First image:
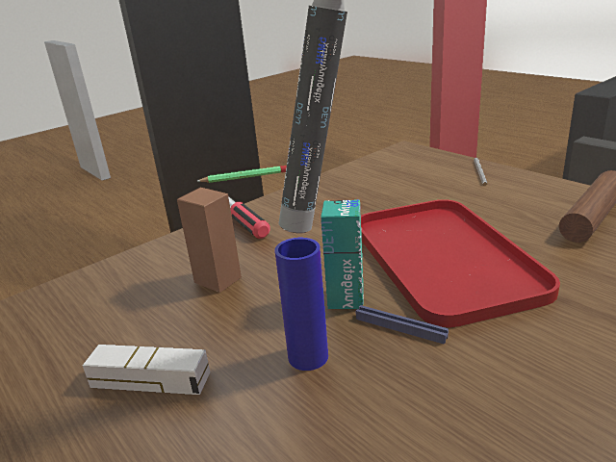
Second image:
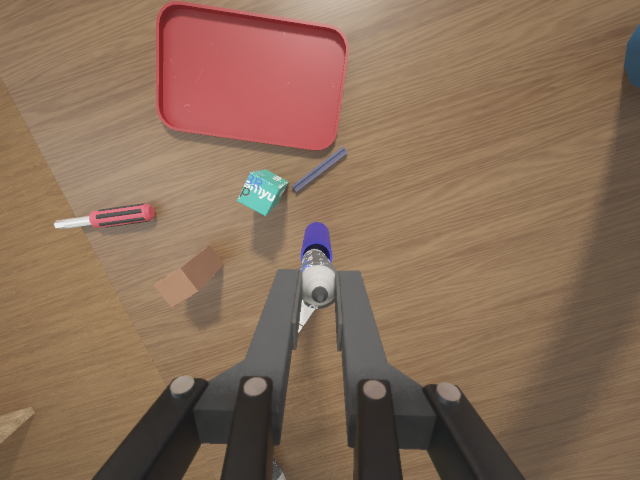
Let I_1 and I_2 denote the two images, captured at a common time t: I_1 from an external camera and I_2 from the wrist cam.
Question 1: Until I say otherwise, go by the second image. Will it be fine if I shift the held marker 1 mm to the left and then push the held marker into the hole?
Not yet. That move goes the wrong way. Swing the held marker's rear end 13.5° further from the camera, pivoting on its leading end. Move the held marker 1 mm to the right. Then slide it straight in.

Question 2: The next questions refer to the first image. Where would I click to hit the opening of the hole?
[297, 248]

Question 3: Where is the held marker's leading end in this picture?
[295, 226]

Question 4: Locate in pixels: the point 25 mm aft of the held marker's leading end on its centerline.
[301, 184]

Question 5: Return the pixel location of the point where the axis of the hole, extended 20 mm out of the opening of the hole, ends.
[294, 216]

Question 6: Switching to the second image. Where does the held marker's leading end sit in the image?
[314, 261]

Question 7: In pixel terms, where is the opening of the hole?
[316, 256]

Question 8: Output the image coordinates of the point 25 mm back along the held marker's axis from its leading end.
[315, 264]

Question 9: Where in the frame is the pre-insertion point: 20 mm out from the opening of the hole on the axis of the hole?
[316, 264]

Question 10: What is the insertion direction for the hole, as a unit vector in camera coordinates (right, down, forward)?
[0.00, -0.26, 0.97]

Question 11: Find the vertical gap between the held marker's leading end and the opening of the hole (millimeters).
13 mm

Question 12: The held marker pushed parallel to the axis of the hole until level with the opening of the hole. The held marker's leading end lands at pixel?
[314, 256]

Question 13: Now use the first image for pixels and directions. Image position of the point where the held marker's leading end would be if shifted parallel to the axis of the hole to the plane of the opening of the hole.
[297, 247]

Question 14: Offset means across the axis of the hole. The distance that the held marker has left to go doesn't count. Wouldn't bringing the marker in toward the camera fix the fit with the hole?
Yes

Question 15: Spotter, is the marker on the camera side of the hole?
No
